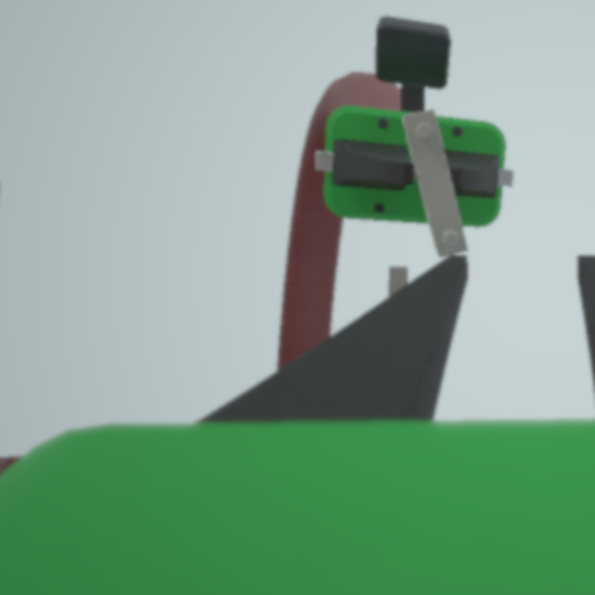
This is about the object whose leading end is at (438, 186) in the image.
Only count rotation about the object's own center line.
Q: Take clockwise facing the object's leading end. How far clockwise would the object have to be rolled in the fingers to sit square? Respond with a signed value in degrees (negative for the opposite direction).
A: 17.3
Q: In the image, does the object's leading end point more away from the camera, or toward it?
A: Toward
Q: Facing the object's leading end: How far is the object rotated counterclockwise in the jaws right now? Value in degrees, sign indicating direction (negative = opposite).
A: 17.3
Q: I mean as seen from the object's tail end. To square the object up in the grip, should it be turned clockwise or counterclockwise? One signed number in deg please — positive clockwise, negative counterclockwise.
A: -17.3
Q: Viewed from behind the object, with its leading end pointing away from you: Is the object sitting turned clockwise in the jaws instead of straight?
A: Yes
